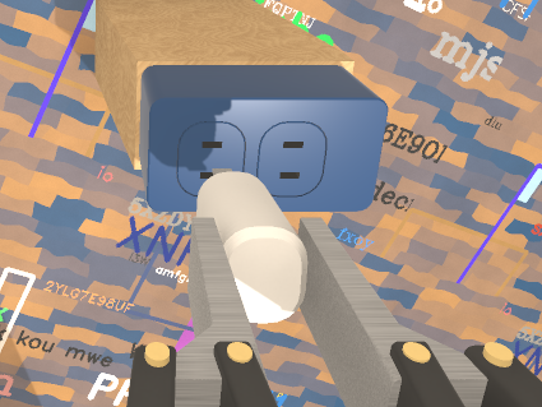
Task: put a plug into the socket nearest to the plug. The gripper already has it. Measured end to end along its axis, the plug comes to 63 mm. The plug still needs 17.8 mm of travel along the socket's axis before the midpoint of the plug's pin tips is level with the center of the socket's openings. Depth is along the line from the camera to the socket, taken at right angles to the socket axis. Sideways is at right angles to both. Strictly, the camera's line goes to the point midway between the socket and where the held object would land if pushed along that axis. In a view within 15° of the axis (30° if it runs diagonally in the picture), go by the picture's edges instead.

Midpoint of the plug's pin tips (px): [220, 187]
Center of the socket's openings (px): [210, 160]
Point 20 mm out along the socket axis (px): [221, 187]
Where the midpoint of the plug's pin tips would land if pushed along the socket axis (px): [211, 163]
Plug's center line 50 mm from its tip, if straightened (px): [258, 280]
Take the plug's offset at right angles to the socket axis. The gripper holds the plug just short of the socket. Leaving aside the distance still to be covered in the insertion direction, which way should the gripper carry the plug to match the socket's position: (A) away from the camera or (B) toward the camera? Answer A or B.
B
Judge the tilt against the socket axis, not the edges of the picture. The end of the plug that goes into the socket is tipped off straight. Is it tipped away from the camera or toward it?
away
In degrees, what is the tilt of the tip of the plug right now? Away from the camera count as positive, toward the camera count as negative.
+9°
